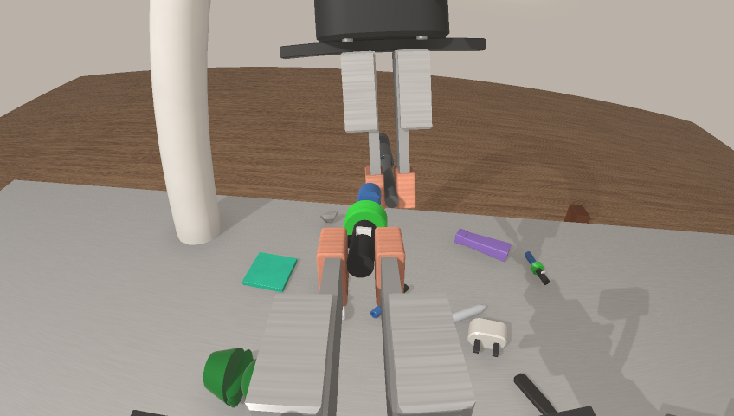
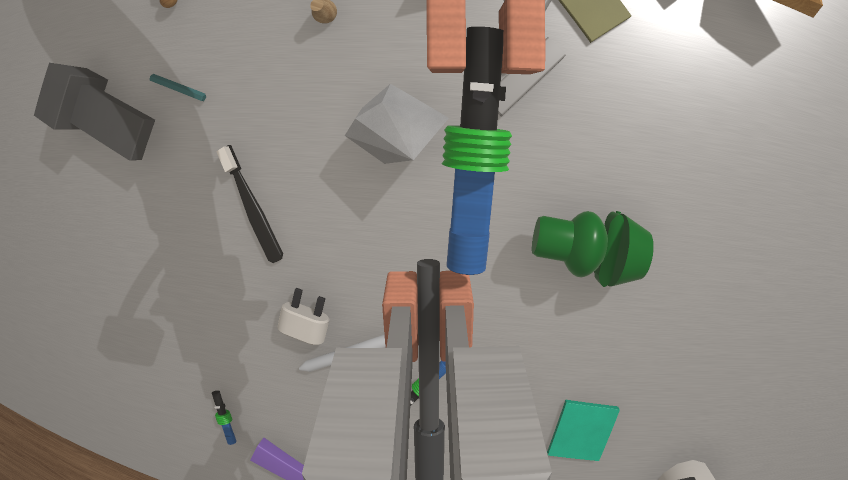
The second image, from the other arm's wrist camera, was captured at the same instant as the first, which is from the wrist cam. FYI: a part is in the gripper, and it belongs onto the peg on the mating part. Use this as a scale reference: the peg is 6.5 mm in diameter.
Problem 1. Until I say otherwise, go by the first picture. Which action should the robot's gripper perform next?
Tilt the part's back end 4.0° right, pivoting on its leading end. Shift the part 10 mm right and 6 mm to the far side. Then slide it straight on.
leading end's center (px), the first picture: (370, 193)
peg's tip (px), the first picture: (391, 201)
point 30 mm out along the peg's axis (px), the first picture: (396, 230)
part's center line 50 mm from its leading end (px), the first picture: (362, 246)
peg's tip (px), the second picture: (428, 262)
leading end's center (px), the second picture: (466, 267)
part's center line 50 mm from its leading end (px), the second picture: (482, 81)
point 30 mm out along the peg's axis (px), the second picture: (427, 157)
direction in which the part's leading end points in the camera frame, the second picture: [-0.06, 0.95, 0.30]
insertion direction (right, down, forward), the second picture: [0.01, 0.95, 0.31]
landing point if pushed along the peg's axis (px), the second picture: (466, 269)
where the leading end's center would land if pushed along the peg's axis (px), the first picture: (370, 192)
